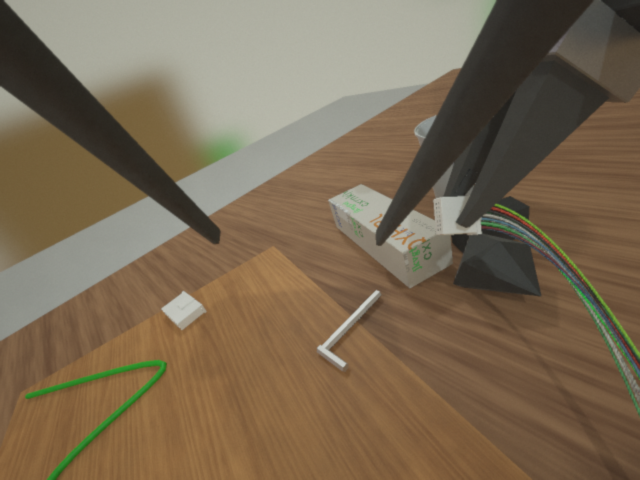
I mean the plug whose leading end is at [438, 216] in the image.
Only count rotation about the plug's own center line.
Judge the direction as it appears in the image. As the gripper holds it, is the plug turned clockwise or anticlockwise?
anticlockwise
